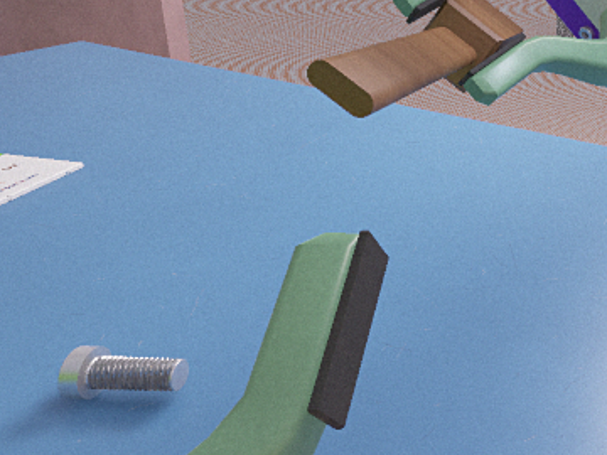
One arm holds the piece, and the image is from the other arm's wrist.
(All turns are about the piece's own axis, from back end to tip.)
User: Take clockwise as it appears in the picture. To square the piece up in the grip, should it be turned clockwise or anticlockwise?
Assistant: clockwise
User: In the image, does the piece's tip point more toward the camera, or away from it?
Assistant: toward
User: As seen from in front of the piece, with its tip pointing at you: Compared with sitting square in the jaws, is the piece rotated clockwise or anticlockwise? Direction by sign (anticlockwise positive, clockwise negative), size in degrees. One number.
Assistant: 12.3
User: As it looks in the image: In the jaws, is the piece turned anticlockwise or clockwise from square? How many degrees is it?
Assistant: anticlockwise, 12.3 degrees
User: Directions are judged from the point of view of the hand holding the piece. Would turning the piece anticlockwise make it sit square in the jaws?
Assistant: yes
